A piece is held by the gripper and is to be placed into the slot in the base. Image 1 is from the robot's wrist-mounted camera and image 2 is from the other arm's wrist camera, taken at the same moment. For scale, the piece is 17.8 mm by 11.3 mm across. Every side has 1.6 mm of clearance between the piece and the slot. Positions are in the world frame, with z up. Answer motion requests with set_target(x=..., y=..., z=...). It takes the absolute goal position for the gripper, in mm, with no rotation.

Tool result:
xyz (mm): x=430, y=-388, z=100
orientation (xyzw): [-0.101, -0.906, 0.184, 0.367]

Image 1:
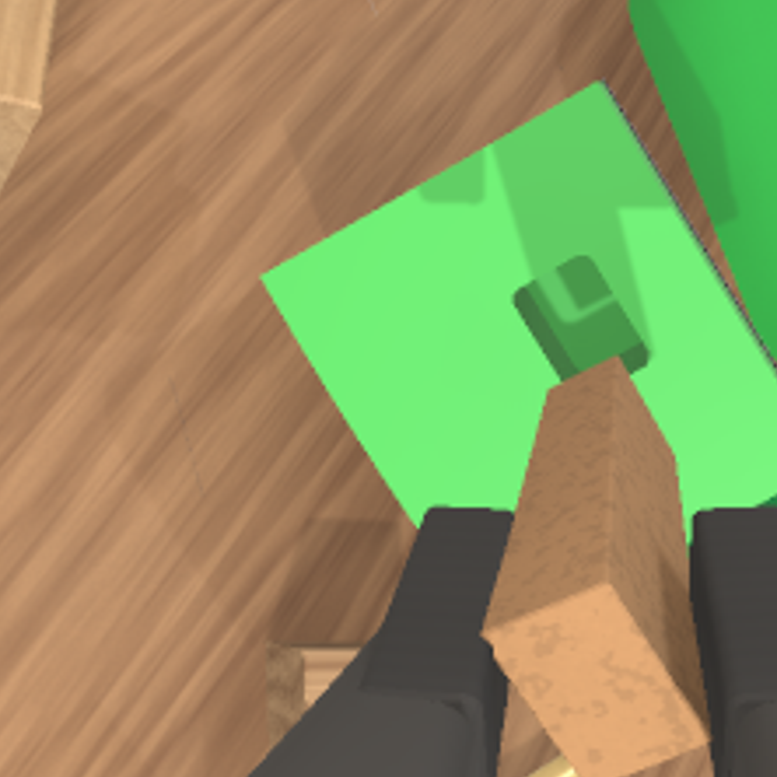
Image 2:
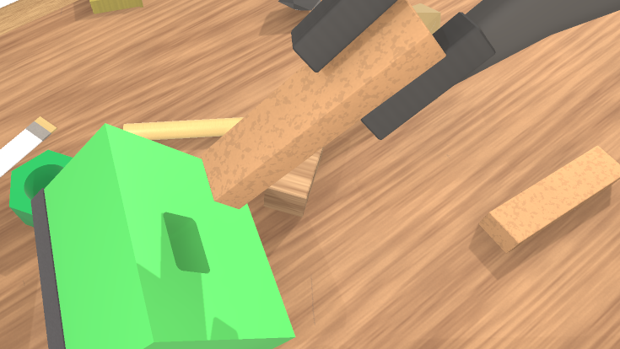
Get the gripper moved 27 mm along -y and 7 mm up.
set_target(x=430, y=-415, z=107)
